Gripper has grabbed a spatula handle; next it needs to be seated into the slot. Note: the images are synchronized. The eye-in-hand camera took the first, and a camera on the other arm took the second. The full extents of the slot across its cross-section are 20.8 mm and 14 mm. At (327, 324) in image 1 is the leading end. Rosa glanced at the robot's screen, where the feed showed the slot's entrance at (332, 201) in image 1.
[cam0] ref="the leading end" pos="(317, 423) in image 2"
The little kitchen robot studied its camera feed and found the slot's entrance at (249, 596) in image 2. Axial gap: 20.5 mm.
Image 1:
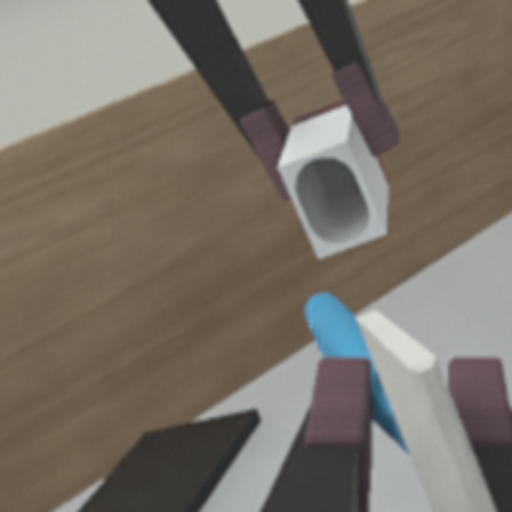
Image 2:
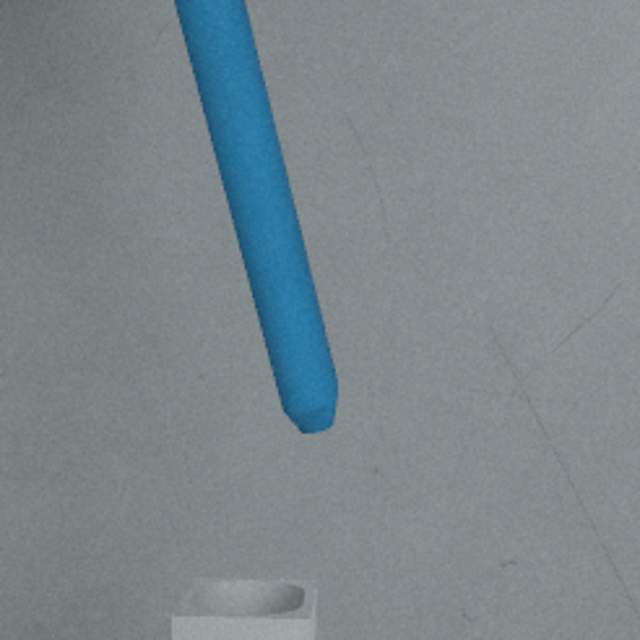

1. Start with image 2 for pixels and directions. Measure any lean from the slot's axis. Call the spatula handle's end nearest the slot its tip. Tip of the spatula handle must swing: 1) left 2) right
1
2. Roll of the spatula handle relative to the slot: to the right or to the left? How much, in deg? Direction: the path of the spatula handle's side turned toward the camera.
left, 1 degree
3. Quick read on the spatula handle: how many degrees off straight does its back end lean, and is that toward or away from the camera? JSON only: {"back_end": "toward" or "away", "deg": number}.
{"back_end": "toward", "deg": 12}
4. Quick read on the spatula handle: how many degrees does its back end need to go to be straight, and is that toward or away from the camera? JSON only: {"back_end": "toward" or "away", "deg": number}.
{"back_end": "away", "deg": 12}
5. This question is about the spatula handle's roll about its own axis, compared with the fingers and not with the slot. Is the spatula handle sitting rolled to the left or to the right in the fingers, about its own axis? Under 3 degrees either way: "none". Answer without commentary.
right
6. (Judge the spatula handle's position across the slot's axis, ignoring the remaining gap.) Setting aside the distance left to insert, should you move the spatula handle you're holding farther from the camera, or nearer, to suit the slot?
Nearer
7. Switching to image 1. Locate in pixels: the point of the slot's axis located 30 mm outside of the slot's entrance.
(323, 248)
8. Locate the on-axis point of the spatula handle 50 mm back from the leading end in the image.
(354, 358)
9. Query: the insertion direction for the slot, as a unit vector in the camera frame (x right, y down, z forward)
[-0.01, -0.30, 0.95]
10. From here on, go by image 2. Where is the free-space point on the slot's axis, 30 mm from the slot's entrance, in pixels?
(250, 353)
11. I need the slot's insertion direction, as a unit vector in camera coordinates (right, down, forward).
[-0.01, 0.98, 0.20]
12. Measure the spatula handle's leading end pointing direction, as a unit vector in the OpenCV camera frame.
[0.26, 0.89, 0.38]
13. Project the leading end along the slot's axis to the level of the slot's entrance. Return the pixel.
(315, 569)
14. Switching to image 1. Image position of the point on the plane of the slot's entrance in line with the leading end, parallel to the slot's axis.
(333, 287)
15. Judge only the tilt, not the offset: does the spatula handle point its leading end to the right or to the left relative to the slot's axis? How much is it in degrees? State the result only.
left, 6 degrees
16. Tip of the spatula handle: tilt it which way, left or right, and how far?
6° to the right
